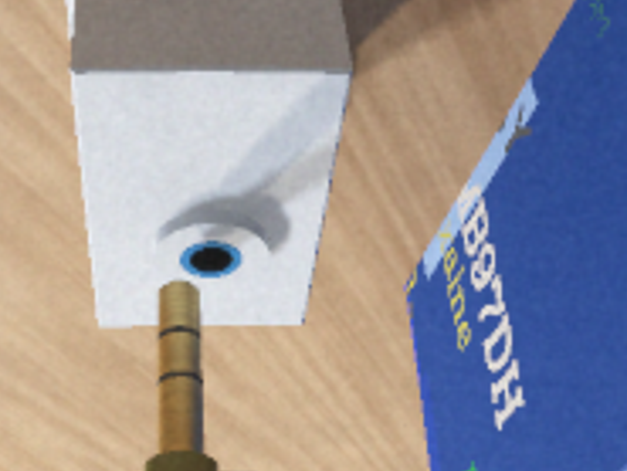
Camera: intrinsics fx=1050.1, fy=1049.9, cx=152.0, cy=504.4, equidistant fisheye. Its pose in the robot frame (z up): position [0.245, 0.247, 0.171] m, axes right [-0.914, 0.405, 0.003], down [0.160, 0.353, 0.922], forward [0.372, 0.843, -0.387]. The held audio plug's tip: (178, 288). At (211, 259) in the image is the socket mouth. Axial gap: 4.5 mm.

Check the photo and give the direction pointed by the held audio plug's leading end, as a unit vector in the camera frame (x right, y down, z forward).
[0.00, -0.90, 0.43]
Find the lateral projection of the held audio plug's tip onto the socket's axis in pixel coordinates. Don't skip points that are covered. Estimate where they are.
(212, 284)
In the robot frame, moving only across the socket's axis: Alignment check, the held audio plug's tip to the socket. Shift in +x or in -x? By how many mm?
-x, 4.9 mm
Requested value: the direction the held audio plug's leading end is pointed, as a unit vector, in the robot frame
[0.01, 0.04, -1.00]
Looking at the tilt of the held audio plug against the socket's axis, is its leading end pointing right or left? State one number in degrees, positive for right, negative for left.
0
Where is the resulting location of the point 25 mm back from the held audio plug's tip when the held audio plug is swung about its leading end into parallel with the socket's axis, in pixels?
(181, 439)
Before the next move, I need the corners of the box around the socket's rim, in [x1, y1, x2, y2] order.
[189, 246, 233, 272]
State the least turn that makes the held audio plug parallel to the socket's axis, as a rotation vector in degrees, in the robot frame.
[-3, 1, 0]
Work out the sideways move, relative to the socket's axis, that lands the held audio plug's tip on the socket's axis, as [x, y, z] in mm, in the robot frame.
[-4.9, 0.9, 0.0]
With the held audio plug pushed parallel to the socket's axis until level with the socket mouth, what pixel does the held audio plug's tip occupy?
(178, 264)
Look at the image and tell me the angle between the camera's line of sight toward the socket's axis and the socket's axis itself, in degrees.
54°
